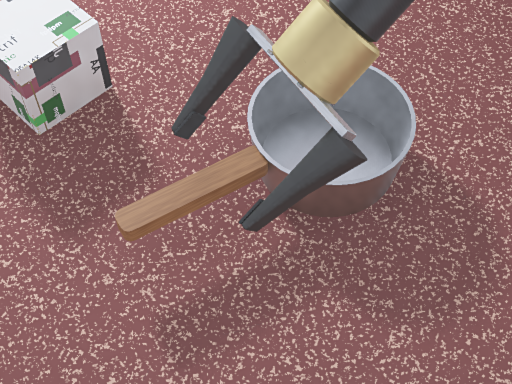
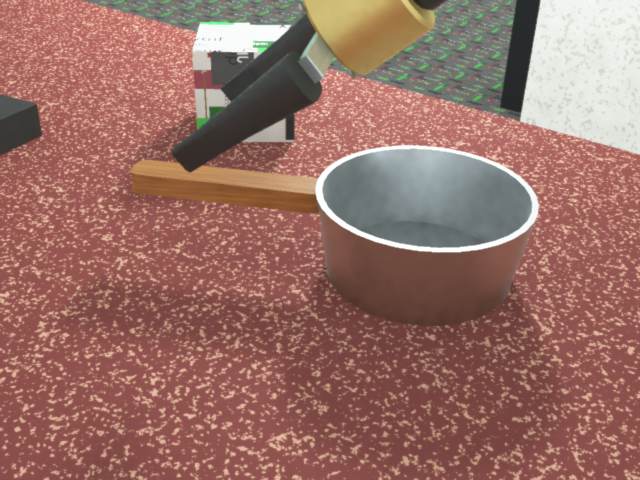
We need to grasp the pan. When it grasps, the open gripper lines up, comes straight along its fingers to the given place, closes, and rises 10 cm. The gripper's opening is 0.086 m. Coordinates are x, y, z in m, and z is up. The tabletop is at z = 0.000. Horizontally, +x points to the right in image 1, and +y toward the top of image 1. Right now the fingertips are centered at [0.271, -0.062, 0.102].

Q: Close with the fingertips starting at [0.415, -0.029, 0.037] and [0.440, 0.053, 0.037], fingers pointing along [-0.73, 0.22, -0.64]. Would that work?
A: No.
